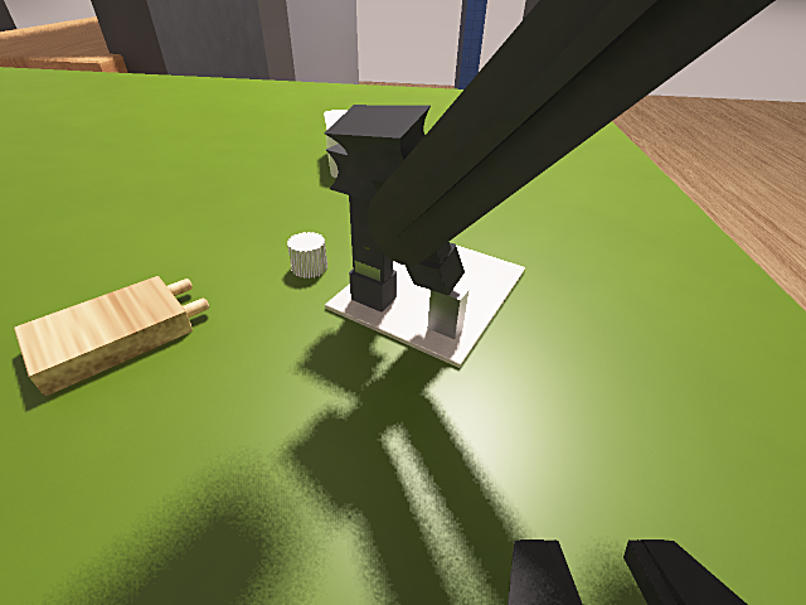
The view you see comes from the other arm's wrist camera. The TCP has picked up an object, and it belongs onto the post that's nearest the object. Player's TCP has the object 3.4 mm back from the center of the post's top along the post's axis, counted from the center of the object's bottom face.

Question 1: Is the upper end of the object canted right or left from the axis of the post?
Left
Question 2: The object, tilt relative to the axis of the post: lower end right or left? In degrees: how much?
Right, 19°
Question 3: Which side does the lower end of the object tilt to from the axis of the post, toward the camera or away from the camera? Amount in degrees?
Away, 13°
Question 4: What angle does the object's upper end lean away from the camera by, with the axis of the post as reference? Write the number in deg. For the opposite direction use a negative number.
-13
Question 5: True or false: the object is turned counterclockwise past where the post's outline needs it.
False
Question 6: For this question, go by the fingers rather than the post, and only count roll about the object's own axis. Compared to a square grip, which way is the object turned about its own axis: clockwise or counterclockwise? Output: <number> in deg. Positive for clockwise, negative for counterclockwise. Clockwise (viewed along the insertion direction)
2
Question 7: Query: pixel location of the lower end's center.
x=439, y=278
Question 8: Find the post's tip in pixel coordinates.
x=449, y=288
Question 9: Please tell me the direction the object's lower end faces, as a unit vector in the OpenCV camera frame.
[0.33, 0.61, 0.72]
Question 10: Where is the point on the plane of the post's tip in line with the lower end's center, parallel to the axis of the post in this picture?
x=438, y=286
